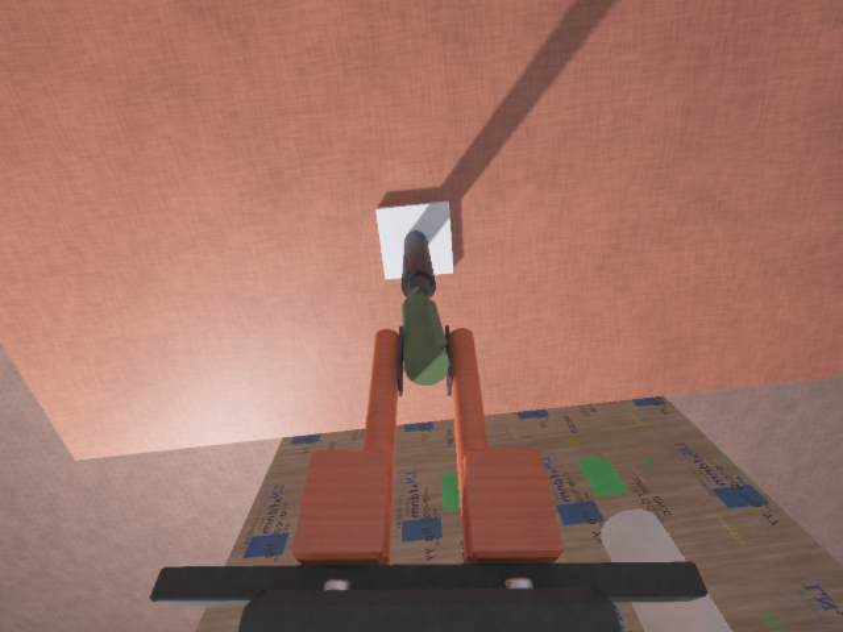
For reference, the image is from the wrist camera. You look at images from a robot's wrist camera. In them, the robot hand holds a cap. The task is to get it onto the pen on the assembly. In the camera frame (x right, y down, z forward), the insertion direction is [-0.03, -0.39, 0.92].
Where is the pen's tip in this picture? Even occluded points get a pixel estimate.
[419, 305]
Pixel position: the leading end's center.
[417, 309]
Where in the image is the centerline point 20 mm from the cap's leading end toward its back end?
[421, 329]
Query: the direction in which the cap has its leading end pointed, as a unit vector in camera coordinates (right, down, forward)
[-0.07, -0.39, 0.92]
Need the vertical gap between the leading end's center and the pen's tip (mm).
8.5
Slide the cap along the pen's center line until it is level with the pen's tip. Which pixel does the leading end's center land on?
[417, 302]
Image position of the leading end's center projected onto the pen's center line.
[420, 312]
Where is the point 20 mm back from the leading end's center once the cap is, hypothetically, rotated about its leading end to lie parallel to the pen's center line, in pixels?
[418, 330]
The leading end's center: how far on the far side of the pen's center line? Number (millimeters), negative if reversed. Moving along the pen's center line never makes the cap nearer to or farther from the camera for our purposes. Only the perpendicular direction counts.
-1.4
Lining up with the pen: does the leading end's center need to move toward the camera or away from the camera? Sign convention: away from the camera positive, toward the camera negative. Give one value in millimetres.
1.4
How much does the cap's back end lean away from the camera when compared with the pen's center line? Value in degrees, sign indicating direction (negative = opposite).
0
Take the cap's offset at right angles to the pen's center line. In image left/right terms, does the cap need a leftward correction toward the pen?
No
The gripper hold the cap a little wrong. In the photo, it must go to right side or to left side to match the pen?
Right side
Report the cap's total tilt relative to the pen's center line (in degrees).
2
